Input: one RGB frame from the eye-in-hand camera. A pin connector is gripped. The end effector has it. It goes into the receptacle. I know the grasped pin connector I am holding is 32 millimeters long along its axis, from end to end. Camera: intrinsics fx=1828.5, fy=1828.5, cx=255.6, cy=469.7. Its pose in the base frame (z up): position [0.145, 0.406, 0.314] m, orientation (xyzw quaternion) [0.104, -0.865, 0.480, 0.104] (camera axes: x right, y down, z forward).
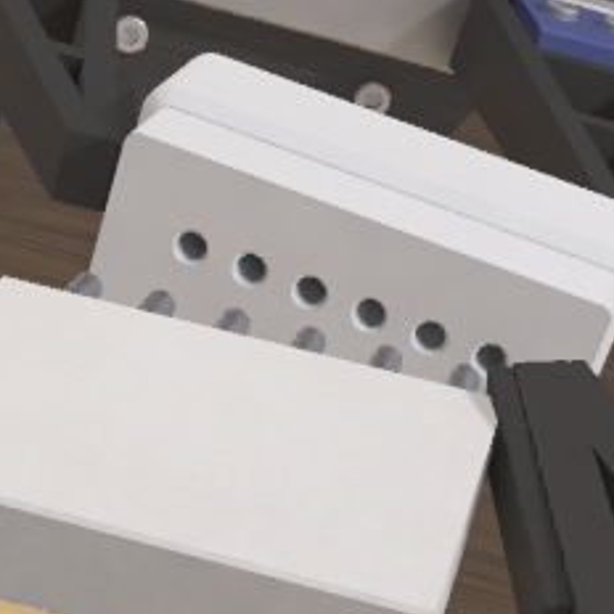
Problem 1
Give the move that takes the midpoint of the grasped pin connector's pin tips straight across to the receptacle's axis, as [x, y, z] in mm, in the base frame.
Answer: [-1.3, 0.7, -7.2]

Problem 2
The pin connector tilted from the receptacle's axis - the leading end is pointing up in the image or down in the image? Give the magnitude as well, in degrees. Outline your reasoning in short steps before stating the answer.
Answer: Leading end at [273, 331]
30 mm back along its center line: [127, 562]
If it were straight, that would be at [136, 535]
The difference has a component of 29.0 px down in the image
At about 17.7 px/mm, that's 29.0 / 17.7 = 1.6 mm
Its rear end leans asin(1.6 / 30) = 3° that way, so its leading end points up in the image
So: 3° up

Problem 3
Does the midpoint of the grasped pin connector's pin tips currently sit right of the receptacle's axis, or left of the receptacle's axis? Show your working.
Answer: Leading end at [273, 331], receptacle at [339, 303]
Gap along the axis ≈ 26.7 mm
Pushed straight in, it lands at [351, 214]
Its miss has a component of 10.3 px right
Scale that way ≈ 12.58 px/mm
Offset = 10.3 / 12.58 = 0.8 mm
So: Right

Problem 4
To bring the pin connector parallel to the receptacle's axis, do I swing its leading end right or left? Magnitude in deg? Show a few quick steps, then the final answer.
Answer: Leading end at [273, 331]
30 mm back along its center line: [127, 562]
If it were straight, that would be at [136, 535]
The difference has a component of 11.1 px left
At about 19.15 px/mm, that's 11.1 / 19.15 = 0.6 mm
Its rear end leans asin(0.6 / 30) = 1° that way, so its leading end points right
So: 1° left

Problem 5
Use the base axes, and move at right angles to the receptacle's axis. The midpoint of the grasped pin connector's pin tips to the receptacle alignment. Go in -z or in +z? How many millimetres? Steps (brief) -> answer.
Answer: Move right ≈ -0.8 mm, along [-0.94, 0.16, 0.30]
Move down in the image ≈ 7.4 mm, along [-0.29, 0.11, -0.95]
z: -0.8 × 0.3 + 7.4 × -0.95 = -7.3 mm
So: 7.3 mm -z

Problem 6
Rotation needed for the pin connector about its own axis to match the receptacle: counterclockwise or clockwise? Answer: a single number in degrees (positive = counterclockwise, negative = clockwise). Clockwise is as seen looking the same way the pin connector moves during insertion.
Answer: -8

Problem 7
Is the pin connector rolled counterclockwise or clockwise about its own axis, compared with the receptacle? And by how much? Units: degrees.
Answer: 8° counterclockwise

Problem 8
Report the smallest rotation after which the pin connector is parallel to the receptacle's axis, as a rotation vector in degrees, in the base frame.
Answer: [3, -1, 0]

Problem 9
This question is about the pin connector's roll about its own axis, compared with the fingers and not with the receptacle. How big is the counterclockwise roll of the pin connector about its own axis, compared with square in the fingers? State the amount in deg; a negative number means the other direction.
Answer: -10

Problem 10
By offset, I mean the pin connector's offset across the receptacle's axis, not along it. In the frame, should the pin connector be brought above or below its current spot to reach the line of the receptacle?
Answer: Below

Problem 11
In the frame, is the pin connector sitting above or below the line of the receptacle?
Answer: Above

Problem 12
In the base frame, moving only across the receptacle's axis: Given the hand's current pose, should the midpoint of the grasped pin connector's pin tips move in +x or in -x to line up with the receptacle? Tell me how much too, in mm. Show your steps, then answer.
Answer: Move right ≈ -0.8 mm, along [-0.94, 0.16, 0.30]
Move down in the image ≈ 7.4 mm, along [-0.29, 0.11, -0.95]
x: -0.8 × -0.94 + 7.4 × -0.29 = -1.4 mm
So: 1.4 mm -x
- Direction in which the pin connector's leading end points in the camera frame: [0.25, -0.45, 0.85]
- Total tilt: 3°
